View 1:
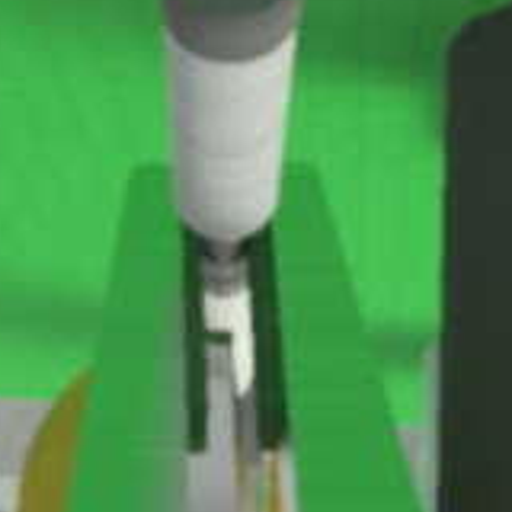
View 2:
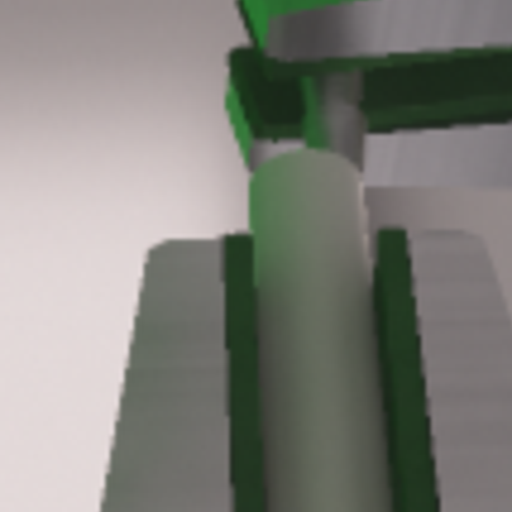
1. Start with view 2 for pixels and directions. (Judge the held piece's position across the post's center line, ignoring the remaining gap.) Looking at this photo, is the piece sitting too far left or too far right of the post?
It's sitting too far left.
